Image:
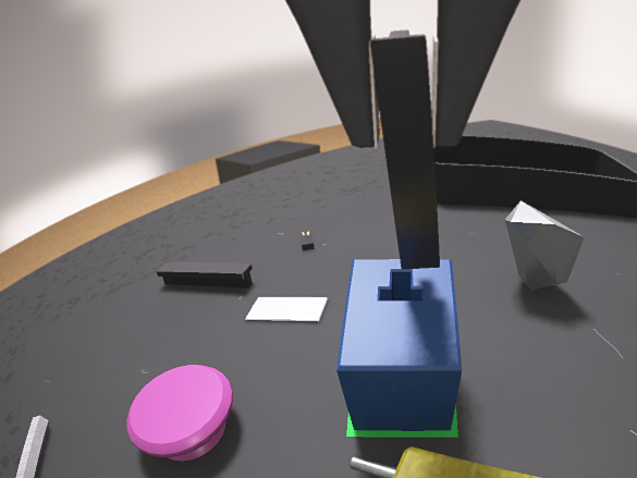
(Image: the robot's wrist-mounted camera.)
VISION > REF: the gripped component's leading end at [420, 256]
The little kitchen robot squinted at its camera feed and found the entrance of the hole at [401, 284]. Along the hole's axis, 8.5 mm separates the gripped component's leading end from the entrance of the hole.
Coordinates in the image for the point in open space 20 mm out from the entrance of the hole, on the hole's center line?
[399, 235]

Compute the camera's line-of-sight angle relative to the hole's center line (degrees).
45.3

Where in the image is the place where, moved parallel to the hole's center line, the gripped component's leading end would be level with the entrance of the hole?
[420, 276]

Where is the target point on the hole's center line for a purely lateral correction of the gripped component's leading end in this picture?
[400, 264]

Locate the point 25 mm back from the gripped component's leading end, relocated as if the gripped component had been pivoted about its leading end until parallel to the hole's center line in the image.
[421, 188]

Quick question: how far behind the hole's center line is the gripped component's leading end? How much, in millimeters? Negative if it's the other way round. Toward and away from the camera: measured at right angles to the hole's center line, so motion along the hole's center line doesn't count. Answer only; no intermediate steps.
3.6

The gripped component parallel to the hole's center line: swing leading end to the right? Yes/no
no

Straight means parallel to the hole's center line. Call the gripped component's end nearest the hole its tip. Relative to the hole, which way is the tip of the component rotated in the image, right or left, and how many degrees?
Right, 4.7 degrees

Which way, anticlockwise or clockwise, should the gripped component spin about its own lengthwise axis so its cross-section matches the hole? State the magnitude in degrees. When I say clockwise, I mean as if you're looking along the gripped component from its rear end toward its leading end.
0.0 degrees

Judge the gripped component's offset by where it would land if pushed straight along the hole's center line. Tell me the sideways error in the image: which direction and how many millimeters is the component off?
Right, 6.2 mm

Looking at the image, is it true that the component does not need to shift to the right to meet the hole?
Yes
